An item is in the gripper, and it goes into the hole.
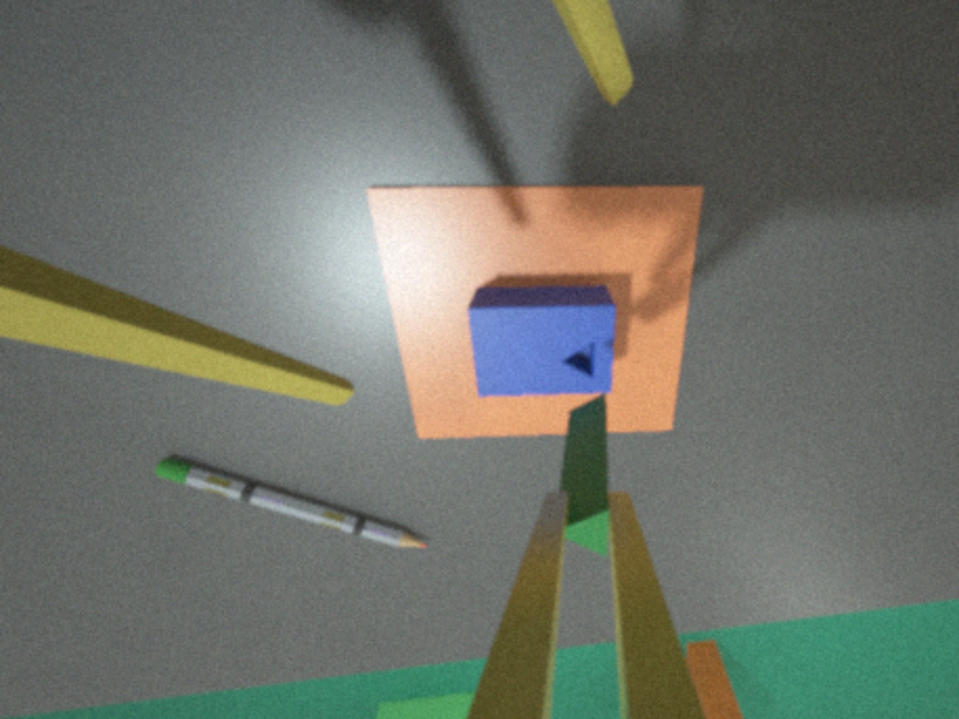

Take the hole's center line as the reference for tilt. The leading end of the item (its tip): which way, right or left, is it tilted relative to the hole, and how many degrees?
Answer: Right, 6°
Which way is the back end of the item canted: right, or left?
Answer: It's canted left.
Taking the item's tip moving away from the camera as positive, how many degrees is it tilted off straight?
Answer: 2°
